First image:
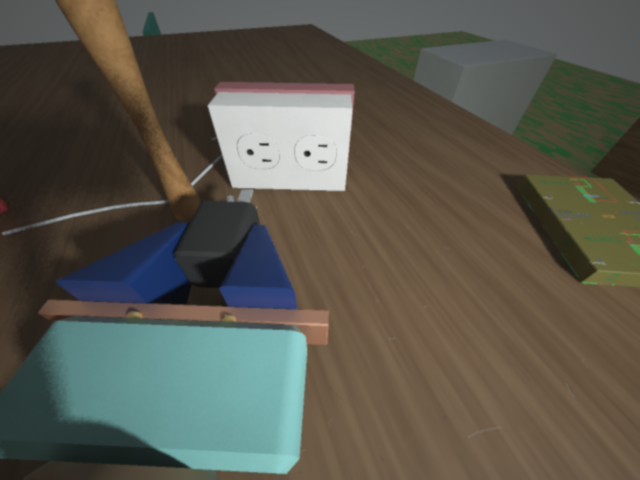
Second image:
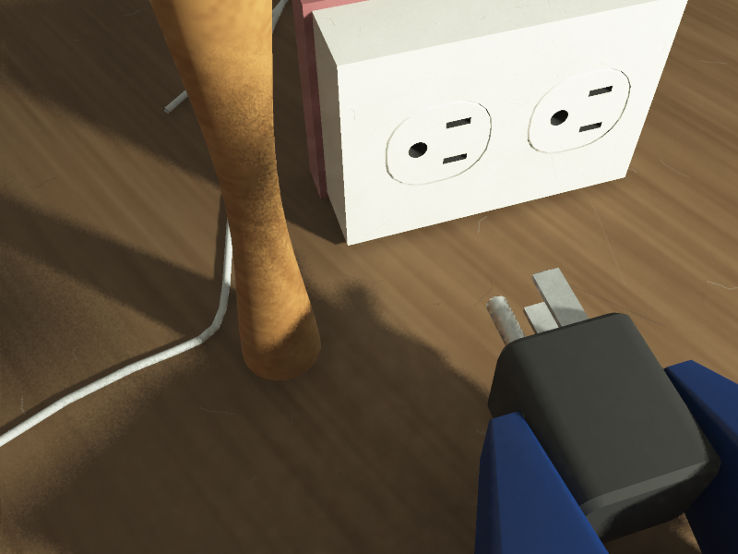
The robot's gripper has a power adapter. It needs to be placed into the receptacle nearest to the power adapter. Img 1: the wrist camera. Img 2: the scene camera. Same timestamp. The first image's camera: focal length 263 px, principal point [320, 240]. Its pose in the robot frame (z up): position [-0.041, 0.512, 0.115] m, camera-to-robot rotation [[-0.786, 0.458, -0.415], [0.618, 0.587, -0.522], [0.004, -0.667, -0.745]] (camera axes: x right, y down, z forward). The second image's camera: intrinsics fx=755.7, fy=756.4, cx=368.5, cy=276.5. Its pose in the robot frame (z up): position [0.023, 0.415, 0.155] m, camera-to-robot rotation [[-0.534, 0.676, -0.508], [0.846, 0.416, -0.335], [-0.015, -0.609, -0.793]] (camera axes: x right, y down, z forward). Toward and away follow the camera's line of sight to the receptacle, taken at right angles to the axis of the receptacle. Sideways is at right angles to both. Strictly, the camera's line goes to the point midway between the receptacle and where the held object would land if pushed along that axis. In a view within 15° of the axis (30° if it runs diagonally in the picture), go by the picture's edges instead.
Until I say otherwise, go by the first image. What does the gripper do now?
It's lined up and straight, so guide it straight in.
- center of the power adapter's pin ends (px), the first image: [241, 198]
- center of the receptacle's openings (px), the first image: [258, 152]
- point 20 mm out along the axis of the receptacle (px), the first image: [252, 168]
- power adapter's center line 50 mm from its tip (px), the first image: [215, 267]
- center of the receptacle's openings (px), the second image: [438, 145]
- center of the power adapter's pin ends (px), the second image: [518, 294]
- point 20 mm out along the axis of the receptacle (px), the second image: [466, 197]
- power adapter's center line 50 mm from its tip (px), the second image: [628, 498]
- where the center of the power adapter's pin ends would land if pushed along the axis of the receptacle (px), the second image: [438, 145]
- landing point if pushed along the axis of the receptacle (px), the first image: [258, 152]
